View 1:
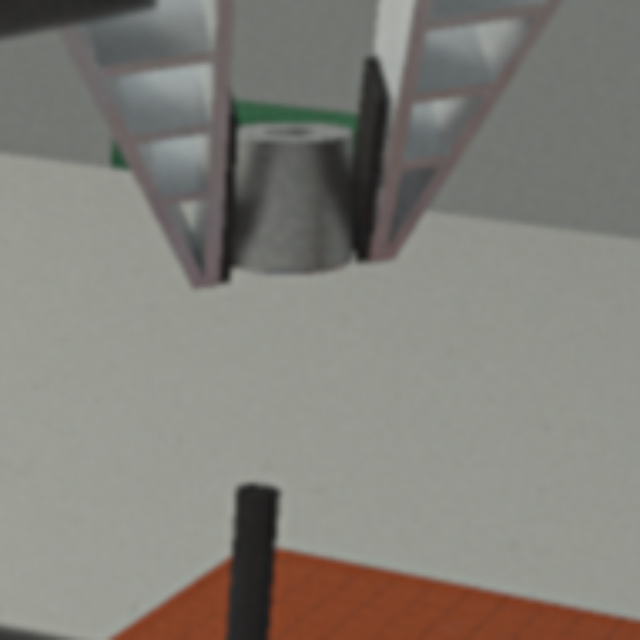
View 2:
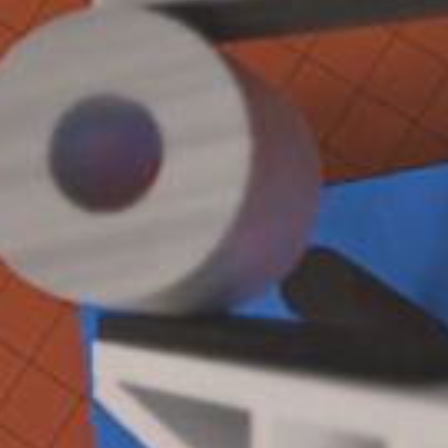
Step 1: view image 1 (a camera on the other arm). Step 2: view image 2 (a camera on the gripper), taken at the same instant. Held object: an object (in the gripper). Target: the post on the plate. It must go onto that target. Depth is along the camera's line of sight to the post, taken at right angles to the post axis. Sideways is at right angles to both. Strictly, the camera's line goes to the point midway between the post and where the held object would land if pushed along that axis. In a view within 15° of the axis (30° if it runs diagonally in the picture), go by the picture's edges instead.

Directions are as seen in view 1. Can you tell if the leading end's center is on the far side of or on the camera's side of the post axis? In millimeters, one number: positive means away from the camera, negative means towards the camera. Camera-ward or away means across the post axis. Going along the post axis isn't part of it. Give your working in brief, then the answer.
View 1: leading end at x=288, y=262, post at x=258, y=489
View 2: leading end at x=197, y=187, post at x=316, y=283
Let g be the gap along the axis, d the offset away from view 1's camera, and s the offset to the right in view 1
s ≈ 2.0 mm
In view 1 it looks 32.5 mm out along the axis: 0.96 g + 0.29 d = 32.5
In view 2 it looks 10.3 mm out along the axis: 0.27 g + 0.92 d + 0.29 s = 10.3
Solving: g = 33.6 mm, d = 0.7 mm
=> +0.7
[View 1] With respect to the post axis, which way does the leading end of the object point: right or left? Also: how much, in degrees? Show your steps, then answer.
Leading end at x=288, y=262
10 mm back along its center line: x=289, y=193
If it were straight, that would be at x=293, y=193
The difference has a component of 5.0 px left
At about 7.1 px/mm, that's 5.0 / 7.1 = 0.7 mm
Its tail end leans asin(0.7 / 10) = 4° that way, so its leading end points right
=> right, 4°
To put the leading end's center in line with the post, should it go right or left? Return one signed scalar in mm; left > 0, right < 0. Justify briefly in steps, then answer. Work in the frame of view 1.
Leading end at x=288, y=262, post at x=258, y=489
Gap along the axis ≈ 33.7 mm
Pushed straight on, it lands at x=271, y=489
Its miss has a component of 13.5 px right
Scale that way ≈ 6.9 px/mm
Offset = 13.5 / 6.9 = 2.0 mm
=> +2.0
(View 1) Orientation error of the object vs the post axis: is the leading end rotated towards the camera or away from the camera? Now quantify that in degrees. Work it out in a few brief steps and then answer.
If it were straight, the object would be seen about 79° from end-on
It's seen about 78° from end-on
Its tail end leans 79 - 78 = 1° towards the camera, so its leading end points away from the camera
=> away, 1°
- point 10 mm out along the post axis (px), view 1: x=263, y=423
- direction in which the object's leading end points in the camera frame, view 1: [0.02, 0.98, 0.22]
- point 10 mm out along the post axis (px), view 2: x=287, y=266
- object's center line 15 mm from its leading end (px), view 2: x=126, y=161
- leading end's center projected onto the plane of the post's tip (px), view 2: x=312, y=258
